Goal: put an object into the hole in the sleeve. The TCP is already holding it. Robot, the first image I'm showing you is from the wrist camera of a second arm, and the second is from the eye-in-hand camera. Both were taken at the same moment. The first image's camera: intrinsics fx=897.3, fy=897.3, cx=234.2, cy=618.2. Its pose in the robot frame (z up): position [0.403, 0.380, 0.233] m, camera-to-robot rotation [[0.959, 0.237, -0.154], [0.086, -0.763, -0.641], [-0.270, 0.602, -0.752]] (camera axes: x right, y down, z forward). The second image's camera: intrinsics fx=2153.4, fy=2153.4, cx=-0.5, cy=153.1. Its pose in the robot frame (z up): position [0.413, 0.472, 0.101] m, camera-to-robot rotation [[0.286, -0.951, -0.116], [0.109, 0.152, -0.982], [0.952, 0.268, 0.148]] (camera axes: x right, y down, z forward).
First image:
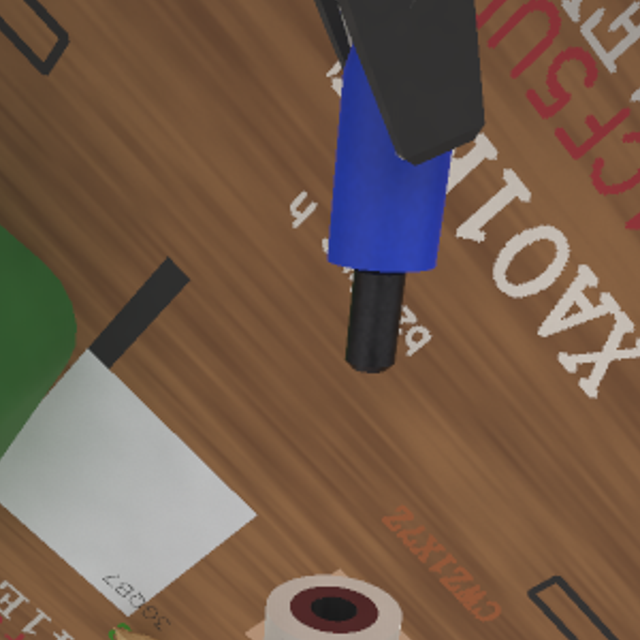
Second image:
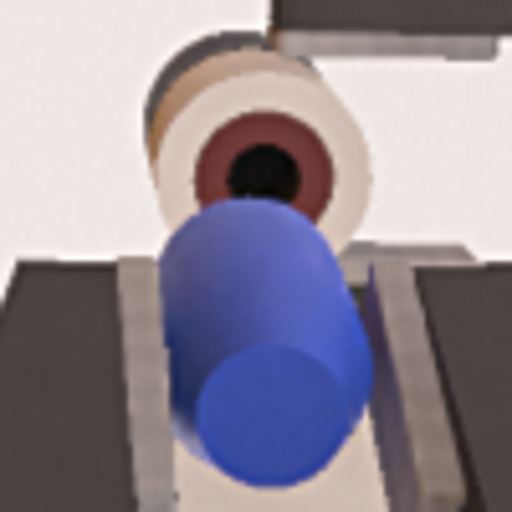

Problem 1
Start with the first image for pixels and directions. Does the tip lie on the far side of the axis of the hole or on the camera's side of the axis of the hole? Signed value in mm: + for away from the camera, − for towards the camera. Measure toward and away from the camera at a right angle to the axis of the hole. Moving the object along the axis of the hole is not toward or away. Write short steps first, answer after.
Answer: The first image: tip at (369, 368), hole at (333, 609)
The second image: tip at (237, 246), hole at (263, 179)
Let g be the gap along the axis, d the offset away from the first image's camera, and s the offset to the right in the first image
s ≈ 0.7 mm
In the first image it looks 26.8 mm out along the axis: 0.85 g + 0.52 d = 26.8
In the second image it looks -3.4 mm across the axis (right is positive): -0.8 d + 0.6 s = -3.4
Solving: g = 28.6 mm, d = 4.8 mm
So: 4.8
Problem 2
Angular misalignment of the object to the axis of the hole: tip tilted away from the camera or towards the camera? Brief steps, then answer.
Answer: Tip at (369, 368)
20 mm back along its center line: (392, 166)
If it were straight, that would be at (393, 167)
The difference has a component of 0.8 px away from the camera
At about 1.07 px/mm, that's 0.8 / 1.07 = 0.7 mm
Its tail end leans asin(0.7 / 20) = 2° that way, so its tip points towards the camera
So: towards
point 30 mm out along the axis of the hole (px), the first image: (362, 367)
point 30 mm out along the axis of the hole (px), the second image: (310, 276)
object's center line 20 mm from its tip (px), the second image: (254, 333)
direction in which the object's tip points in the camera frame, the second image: [0.06, -0.20, 0.98]
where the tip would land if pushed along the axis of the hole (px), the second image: (205, 159)
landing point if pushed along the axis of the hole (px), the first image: (342, 590)
